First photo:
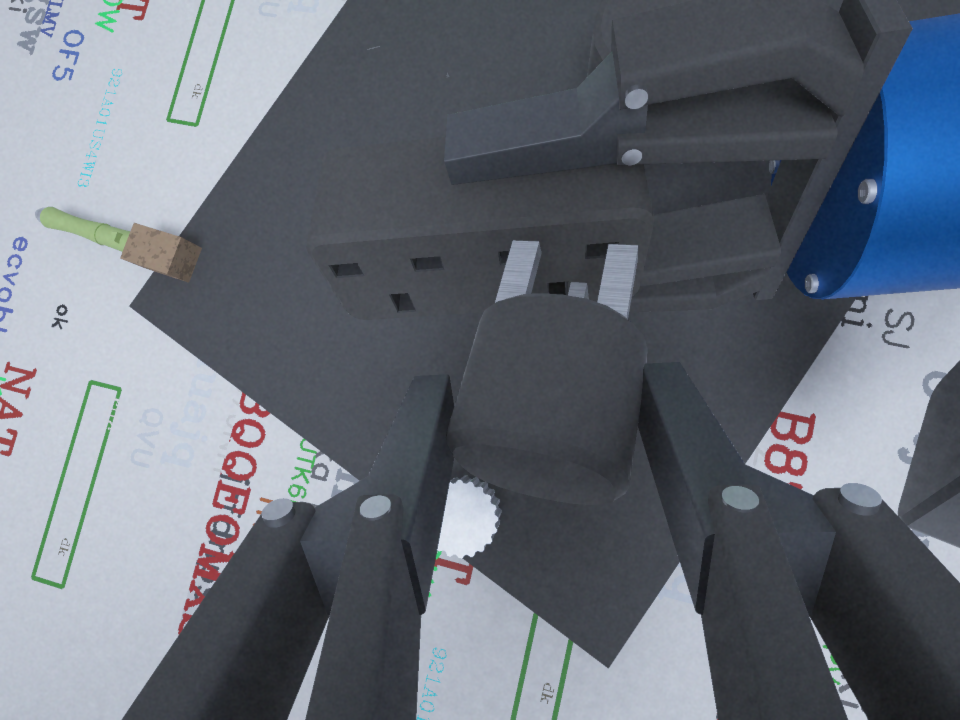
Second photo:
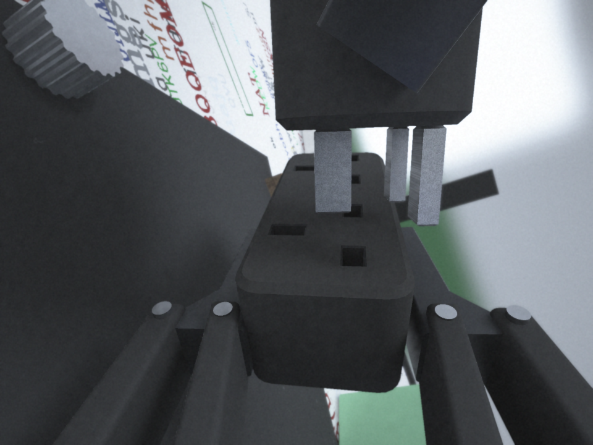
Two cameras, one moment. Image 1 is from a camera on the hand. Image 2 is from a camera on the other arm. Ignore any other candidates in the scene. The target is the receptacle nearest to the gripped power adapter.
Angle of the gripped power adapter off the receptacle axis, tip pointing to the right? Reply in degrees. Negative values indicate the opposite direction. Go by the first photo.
+14
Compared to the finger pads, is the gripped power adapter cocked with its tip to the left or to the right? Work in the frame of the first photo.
Right
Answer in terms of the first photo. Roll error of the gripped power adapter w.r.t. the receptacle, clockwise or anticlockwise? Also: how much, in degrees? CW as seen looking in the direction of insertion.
Anticlockwise, 7 degrees
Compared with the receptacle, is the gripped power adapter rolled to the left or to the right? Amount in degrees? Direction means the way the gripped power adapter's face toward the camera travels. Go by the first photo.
Left, 7 degrees
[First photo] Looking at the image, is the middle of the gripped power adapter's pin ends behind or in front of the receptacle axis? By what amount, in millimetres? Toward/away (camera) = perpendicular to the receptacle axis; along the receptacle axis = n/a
In front, 11.7 mm
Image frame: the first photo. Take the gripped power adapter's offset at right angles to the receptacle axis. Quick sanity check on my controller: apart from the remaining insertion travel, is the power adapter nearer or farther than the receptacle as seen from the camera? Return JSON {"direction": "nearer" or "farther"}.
{"direction": "nearer"}
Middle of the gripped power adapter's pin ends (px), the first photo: (578, 272)
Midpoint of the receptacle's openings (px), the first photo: (557, 276)
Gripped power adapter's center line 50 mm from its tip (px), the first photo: (535, 469)
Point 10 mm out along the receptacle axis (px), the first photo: (560, 307)
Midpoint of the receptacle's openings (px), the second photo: (316, 229)
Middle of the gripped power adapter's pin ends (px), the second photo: (364, 210)
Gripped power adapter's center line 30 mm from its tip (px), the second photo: (368, 70)
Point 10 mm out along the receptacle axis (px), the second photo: (314, 195)
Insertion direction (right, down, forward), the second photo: [0.06, 0.86, 0.50]
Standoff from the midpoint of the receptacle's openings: 8.1 mm
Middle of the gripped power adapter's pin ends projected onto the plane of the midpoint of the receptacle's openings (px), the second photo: (363, 240)
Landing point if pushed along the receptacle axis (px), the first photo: (575, 246)
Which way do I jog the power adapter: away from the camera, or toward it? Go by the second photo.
away
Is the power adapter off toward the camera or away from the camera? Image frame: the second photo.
toward the camera
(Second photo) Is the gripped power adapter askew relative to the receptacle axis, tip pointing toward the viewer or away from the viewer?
Toward
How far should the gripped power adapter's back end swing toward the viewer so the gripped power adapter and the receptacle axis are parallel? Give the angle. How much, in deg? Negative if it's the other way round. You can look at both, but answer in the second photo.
+14
